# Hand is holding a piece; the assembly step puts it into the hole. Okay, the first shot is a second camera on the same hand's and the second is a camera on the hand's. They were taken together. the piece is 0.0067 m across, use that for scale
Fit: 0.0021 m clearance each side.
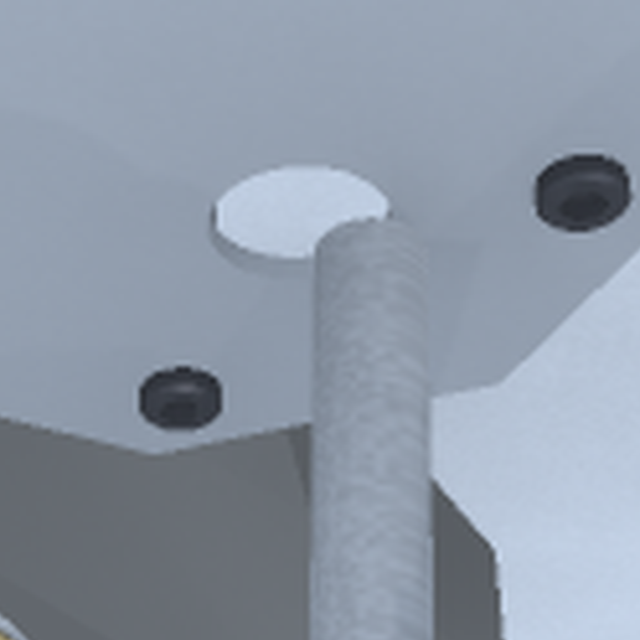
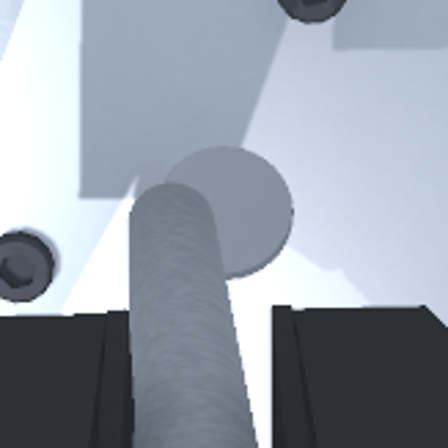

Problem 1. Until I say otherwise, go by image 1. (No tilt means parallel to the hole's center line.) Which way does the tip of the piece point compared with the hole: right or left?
Right
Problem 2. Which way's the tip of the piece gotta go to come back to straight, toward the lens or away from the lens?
Toward
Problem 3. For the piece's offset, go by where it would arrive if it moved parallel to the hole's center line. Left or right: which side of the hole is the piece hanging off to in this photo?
right
